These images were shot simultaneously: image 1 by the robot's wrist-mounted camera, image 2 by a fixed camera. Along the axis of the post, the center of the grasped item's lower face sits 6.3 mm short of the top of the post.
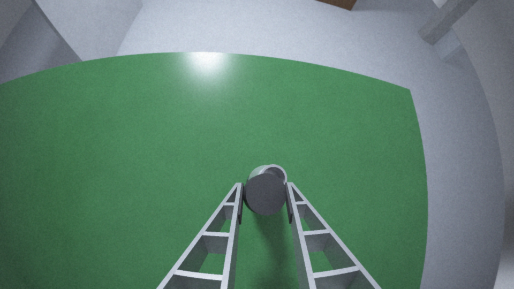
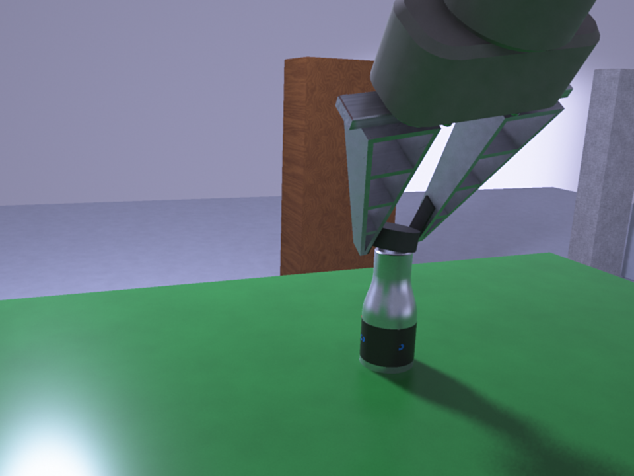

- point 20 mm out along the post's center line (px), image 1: (279, 175)
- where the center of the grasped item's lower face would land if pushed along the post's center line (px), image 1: (260, 194)
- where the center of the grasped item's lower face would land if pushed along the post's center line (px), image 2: (389, 257)
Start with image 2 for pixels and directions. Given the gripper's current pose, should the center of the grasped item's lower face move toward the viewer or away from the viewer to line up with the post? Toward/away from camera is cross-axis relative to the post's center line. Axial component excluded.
away
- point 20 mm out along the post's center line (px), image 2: (396, 216)
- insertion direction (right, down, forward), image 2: [-0.04, 0.97, 0.24]
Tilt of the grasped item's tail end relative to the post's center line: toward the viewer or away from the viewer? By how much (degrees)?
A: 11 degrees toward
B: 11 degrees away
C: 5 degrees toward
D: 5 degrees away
D
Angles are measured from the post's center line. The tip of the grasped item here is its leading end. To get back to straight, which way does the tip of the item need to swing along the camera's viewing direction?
Away from the camera
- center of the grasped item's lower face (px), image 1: (261, 194)
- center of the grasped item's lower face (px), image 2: (390, 246)
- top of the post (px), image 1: (273, 178)
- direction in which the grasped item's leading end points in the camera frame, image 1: [-0.28, 0.26, 0.93]
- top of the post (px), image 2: (393, 249)
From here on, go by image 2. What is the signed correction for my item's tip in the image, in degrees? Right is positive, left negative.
7°
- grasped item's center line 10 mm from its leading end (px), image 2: (393, 228)
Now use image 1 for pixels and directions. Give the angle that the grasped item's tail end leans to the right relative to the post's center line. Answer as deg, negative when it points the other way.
9
